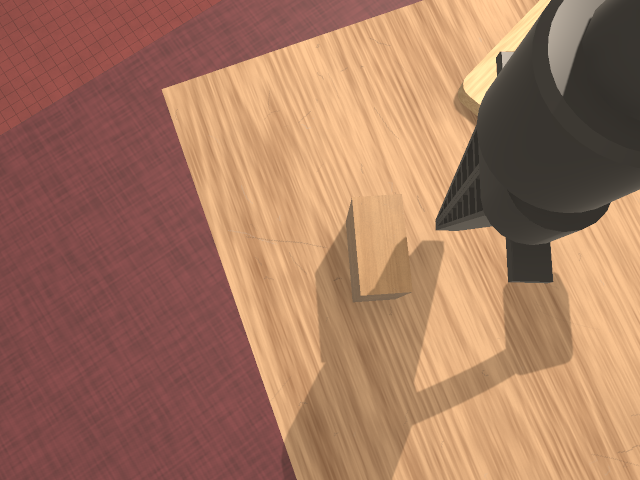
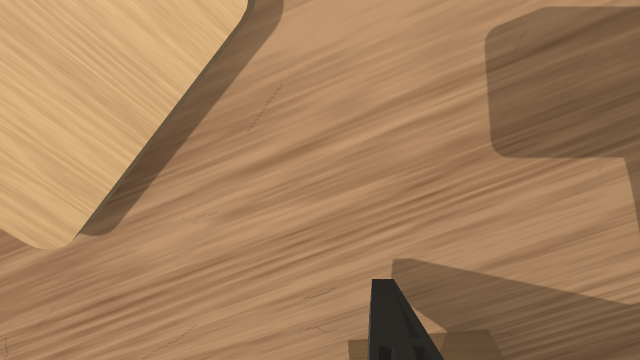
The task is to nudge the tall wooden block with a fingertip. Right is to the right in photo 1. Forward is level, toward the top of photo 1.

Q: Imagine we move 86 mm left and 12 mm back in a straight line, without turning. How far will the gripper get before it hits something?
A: About 27 mm
